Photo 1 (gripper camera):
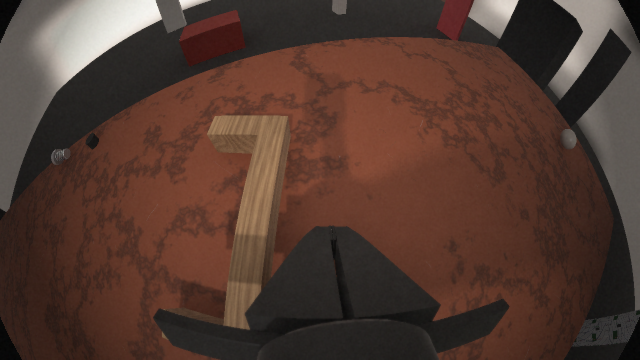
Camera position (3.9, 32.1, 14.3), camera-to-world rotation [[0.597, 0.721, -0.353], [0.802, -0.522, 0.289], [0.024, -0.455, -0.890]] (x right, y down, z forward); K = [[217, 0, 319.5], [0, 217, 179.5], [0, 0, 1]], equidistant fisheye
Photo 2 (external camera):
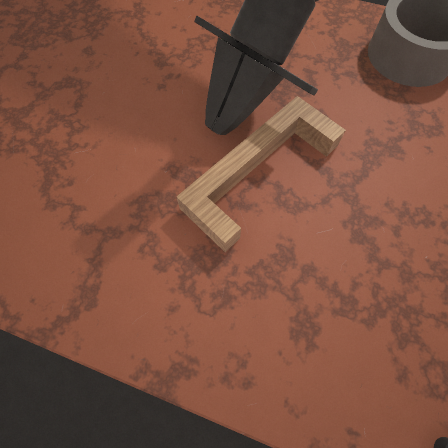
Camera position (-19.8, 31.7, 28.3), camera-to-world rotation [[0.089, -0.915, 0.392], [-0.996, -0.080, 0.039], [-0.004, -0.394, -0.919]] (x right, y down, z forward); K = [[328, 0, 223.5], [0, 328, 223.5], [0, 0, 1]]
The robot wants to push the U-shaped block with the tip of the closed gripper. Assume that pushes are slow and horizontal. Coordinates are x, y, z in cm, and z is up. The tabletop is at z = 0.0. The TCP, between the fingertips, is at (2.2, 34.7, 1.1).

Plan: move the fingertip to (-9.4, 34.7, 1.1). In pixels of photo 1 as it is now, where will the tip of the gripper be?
(246, 122)

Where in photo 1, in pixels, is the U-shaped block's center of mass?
(242, 226)

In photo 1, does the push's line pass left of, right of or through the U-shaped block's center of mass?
Right of it

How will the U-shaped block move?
It slides, and turns counterclockwise by about 20° (seen from above).
